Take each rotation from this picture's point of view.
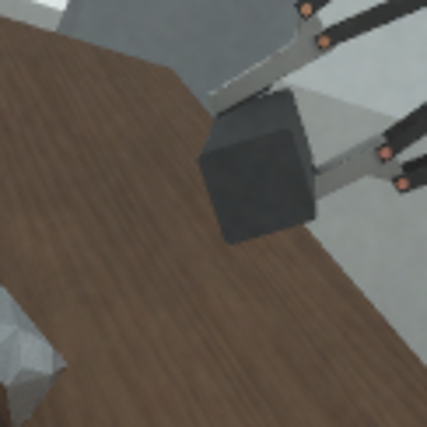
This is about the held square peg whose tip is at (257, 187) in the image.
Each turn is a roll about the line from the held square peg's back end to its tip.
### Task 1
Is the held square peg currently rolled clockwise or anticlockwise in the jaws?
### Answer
clockwise
